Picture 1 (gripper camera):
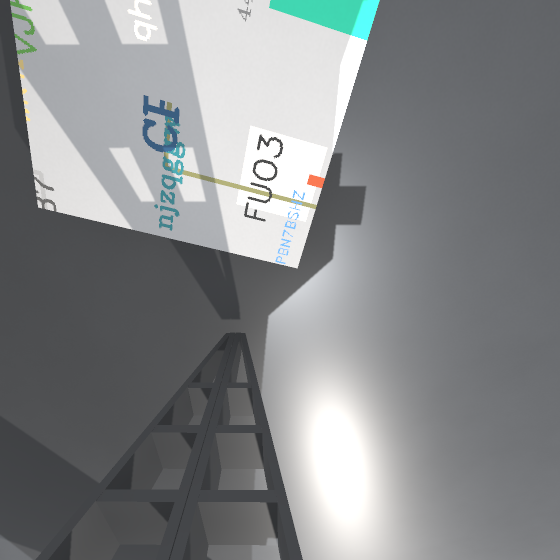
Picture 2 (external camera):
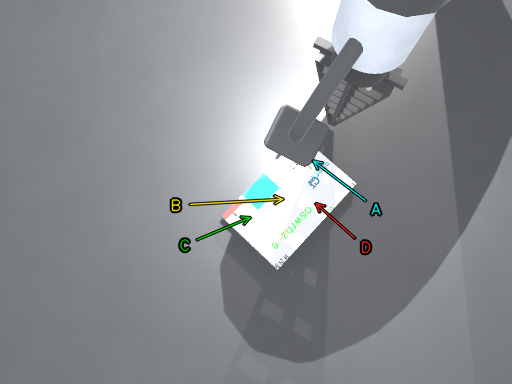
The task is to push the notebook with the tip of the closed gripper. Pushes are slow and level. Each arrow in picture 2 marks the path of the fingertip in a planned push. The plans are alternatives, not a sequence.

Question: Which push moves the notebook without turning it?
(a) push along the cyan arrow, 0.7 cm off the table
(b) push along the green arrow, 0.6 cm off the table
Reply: (b)
